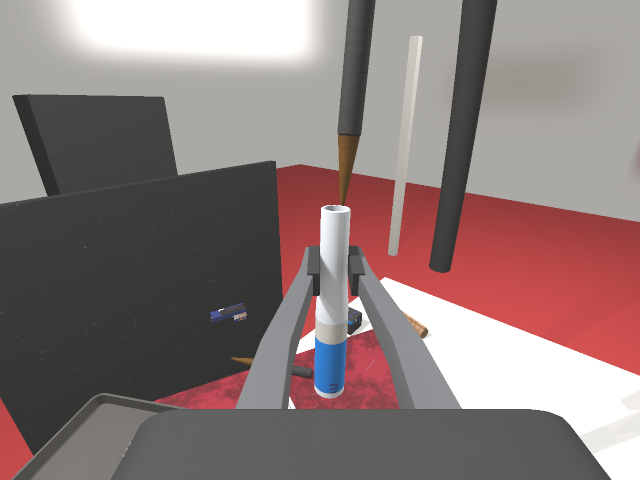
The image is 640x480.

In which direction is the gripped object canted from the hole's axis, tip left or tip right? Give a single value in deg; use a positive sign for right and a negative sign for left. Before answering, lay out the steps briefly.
Tip at (342, 205)
50 mm back along its center line: (351, 106)
If it were straight, that would be at (346, 106)
The difference has a component of 5.3 px right
At about 2.02 px/mm, that's 5.3 / 2.02 = 2.6 mm
Its back end leans asin(2.6 / 50) = 3° that way, so its tip points left
=> -3

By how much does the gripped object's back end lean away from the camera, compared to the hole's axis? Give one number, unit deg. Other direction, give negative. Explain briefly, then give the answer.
If it were straight, the gripped object would be seen about 77° from end-on
It's seen about 80° from end-on
Its back end leans 80 - 77 = 3° away from the camera, so its tip points towards the camera
=> 3
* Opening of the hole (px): (335, 208)
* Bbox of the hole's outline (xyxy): [323, 205, 348, 211]
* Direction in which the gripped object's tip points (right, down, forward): [-0.08, 0.96, 0.28]
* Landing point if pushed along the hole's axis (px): (342, 209)
